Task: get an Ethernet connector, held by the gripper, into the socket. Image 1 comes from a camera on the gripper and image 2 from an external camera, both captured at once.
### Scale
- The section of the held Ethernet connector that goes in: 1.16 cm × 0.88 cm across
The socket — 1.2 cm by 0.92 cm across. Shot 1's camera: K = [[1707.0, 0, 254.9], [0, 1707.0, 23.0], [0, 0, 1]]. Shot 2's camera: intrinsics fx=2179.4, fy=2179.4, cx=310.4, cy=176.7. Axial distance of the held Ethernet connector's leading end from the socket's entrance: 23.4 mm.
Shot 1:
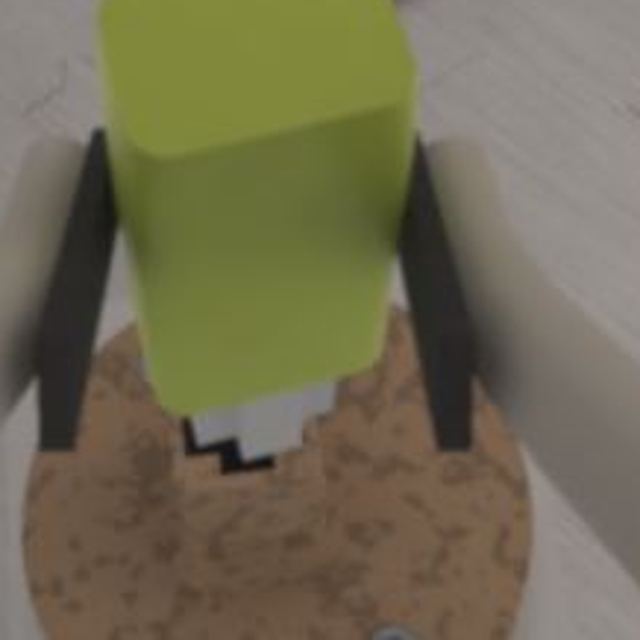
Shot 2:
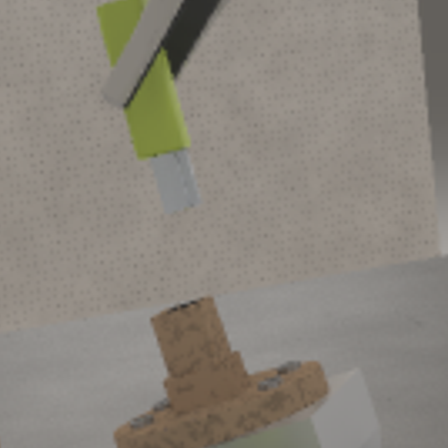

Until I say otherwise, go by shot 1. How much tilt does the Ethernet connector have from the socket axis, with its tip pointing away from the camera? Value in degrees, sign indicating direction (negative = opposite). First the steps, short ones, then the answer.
Tip at (255, 392)
50 mm back along its center line: (255, 88)
If it were straight, that would be at (209, 69)
The difference has a component of 25.4 px toward the camera
At about 13.95 px/mm, that's 25.4 / 13.95 = 1.8 mm
Its rear end leans asin(1.8 / 50) = 2° that way, so its tip points away from the camera
=> 2

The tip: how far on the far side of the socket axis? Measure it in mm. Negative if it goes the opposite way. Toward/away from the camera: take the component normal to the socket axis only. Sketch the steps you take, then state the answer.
Shot 1: tip at (255, 392), socket at (242, 416)
Shot 2: tip at (180, 210), socket at (181, 306)
Let g be the gap along the axis, d the offset away from shot 1's camera, and s the offset to the right in shot 1
s ≈ 1.5 mm
In shot 1 it looks 1.7 mm out along the axis: 0.37 g + 0.93 d - 0.01 s = 1.7
In shot 2 it looks 23.3 mm out along the axis: 1.0 g + 0.02 d + 0.07 s = 23.3
Solving: g = 23.3 mm, d = -7.4 mm
=> -7.4

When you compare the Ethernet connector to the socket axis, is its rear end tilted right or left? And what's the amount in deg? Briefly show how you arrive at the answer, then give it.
Tip at (255, 392)
50 mm back along its center line: (255, 88)
If it were straight, that would be at (209, 69)
The difference has a component of 42.0 px right
At about 16.64 px/mm, that's 42.0 / 16.64 = 2.5 mm
Its rear end leans asin(2.5 / 50) = 3° that way, so its tip points left
=> 3 degrees right

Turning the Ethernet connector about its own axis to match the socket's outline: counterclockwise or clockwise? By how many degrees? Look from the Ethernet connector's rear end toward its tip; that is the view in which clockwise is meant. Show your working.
Across its tip, its midline runs from (188, 410) to (321, 375)
Matched to the socket, that would run from (186, 400) to (323, 385)
So it's rolled about 9° counterclockwise
=> 9 degrees clockwise

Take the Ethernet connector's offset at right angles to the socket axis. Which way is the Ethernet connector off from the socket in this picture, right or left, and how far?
Right, 1.5 mm

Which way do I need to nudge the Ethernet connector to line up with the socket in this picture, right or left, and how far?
Left, 1.5 mm
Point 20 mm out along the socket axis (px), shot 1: (228, 330)
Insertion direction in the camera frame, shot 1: [0.06, 0.57, 0.82]
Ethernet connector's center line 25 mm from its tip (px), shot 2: (154, 115)
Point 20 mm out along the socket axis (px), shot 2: (156, 232)
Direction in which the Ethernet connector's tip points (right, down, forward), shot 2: [0.27, 0.96, 0.00]
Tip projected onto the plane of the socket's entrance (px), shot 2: (210, 297)
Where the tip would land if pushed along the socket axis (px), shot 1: (268, 488)

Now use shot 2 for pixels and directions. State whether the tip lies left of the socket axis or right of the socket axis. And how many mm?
7.7 mm right

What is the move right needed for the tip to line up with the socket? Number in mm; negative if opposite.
-7.7
